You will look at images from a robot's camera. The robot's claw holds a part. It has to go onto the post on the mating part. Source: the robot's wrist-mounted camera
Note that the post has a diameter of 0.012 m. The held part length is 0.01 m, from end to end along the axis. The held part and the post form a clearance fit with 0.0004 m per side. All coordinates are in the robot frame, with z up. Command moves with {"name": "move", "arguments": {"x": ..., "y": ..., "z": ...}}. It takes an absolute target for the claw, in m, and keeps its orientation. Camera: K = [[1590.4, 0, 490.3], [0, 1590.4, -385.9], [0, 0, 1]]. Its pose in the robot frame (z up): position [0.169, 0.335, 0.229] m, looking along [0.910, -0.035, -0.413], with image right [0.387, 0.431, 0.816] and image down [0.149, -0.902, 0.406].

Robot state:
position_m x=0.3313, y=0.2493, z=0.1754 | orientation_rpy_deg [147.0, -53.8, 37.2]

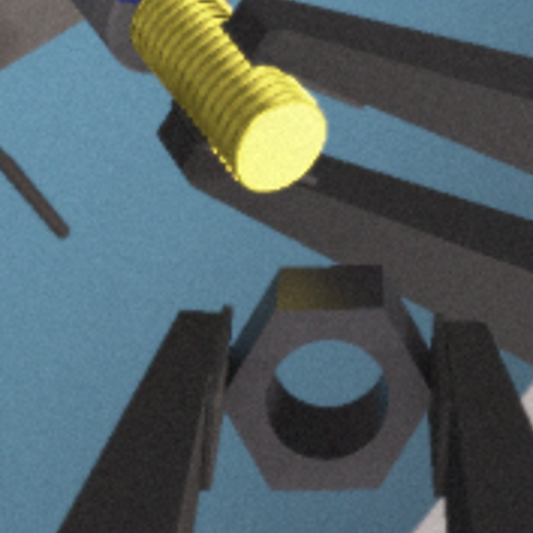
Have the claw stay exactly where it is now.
{"name": "move", "arguments": {"x": 0.3313, "y": 0.2493, "z": 0.1754}}
